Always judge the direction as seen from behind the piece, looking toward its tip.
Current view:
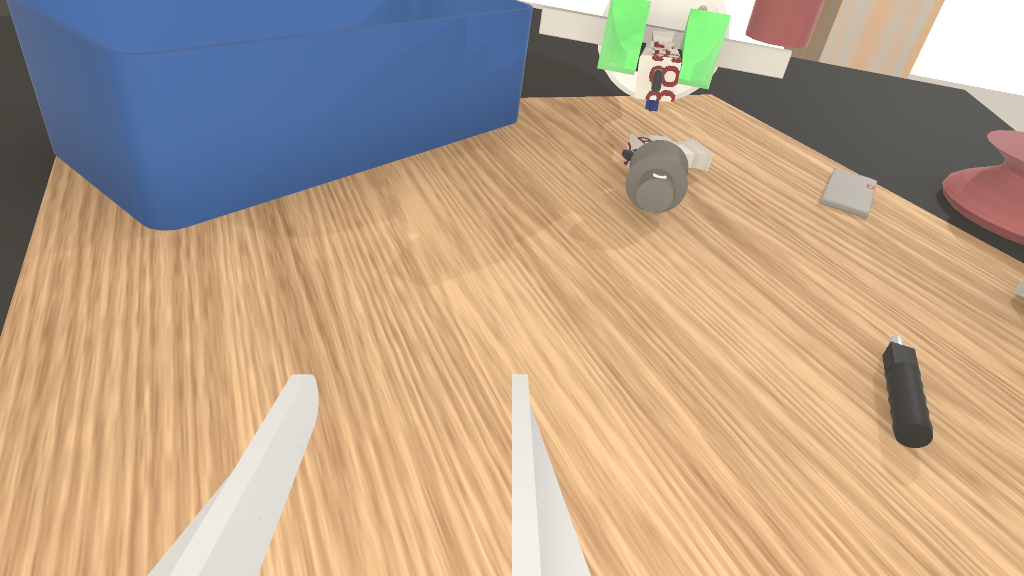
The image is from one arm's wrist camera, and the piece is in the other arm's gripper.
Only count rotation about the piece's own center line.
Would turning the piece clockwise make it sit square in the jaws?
No
